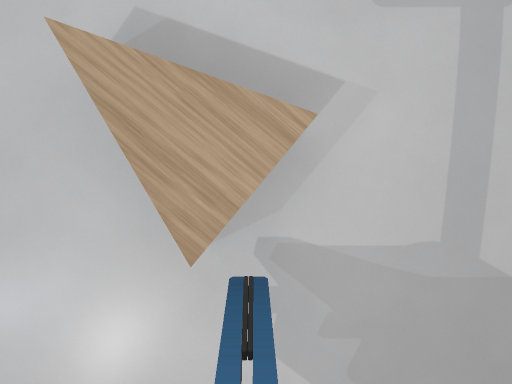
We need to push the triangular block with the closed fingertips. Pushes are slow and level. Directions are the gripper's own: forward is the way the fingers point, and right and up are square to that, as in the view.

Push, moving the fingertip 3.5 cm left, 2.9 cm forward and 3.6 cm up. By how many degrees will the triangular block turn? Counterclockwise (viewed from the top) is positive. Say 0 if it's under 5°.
-43
